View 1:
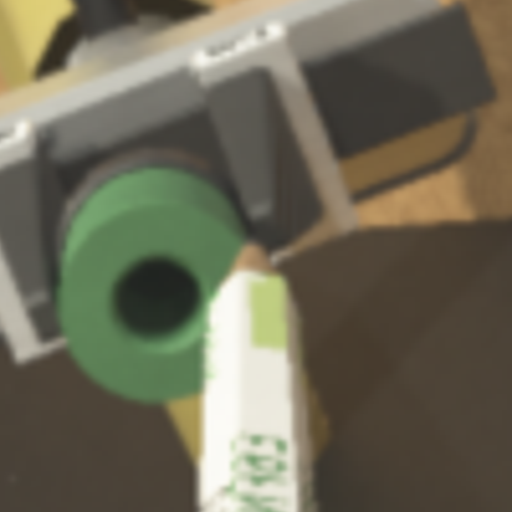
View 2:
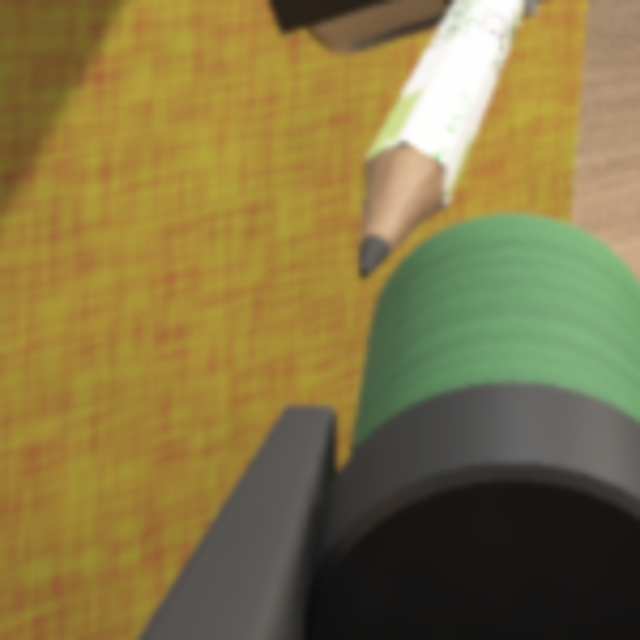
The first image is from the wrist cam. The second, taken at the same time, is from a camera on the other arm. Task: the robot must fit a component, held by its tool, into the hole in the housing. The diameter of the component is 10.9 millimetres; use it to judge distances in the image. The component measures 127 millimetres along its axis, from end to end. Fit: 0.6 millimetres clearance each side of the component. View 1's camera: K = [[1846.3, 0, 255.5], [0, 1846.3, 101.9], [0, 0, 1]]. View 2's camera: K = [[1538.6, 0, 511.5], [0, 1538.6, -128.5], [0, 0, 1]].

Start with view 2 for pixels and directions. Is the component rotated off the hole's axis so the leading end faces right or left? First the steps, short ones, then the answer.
Leading end at [362, 274]
50 mm back along its center line: [439, 113]
If it were straight, that would be at [398, 74]
The difference has a component of 44.0 px right
At about 7.62 px/mm, that's 44.0 / 7.62 = 5.8 mm
Its tail end leans asin(5.8 / 50) = 7° that way, so its leading end points left
Answer: left
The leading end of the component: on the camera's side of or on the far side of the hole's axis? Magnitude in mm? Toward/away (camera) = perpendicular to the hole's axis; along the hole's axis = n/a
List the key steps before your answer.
View 2: leading end at [362, 274], hole at [511, 341]
View 1: leading end at [252, 241], hole at [160, 303]
Let g be the gap along the axis, d the offset away from view 2's camera, and s the offset to the right in view 2
s ≈ -15.2 mm
In view 2 it looks 6.5 mm out along the axis: 0.54 g - 0.84 d - 0.08 s = 6.5
In view 1 it looks -7.3 mm out along the axis: 0.24 g + 0.9 d + 0.37 s = -7.3
Solving: g = 4.9 mm, d = -3.2 mm
Answer: 3.2 mm to the camera's side
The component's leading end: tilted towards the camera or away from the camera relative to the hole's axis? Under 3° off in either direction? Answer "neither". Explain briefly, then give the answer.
Leading end at [362, 274]
50 mm back along its center line: [439, 113]
If it were straight, that would be at [398, 74]
The difference has a component of 33.8 px away from the camera
At about 7.02 px/mm, that's 33.8 / 7.02 = 4.8 mm
Its tail end leans asin(4.8 / 50) = 6° that way, so its leading end points towards the camera
Answer: towards
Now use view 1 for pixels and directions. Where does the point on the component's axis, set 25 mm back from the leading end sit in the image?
[254, 311]
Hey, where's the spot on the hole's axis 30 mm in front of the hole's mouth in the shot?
[165, 363]
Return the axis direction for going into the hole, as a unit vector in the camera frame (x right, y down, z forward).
[-0.07, -0.13, 0.99]
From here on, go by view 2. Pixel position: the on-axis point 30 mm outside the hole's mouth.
[511, 195]
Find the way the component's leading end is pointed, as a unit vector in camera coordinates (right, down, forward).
[-0.11, 0.17, -0.98]
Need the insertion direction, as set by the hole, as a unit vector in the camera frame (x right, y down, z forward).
[0.00, 0.27, -0.96]
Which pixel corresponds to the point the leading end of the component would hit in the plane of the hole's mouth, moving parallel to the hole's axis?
[357, 300]
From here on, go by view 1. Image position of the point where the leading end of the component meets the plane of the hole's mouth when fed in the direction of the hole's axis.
[250, 233]
